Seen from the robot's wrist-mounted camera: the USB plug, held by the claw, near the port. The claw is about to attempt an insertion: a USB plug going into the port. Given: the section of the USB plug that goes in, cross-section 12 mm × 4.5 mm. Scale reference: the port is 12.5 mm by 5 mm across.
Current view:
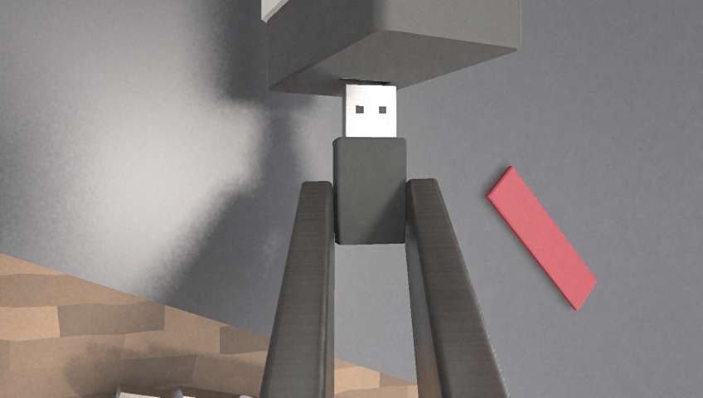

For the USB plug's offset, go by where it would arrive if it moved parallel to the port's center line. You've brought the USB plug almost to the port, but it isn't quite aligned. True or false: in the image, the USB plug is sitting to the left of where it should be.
False

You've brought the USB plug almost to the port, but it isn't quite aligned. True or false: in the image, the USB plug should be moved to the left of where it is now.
True

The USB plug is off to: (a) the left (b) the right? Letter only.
b
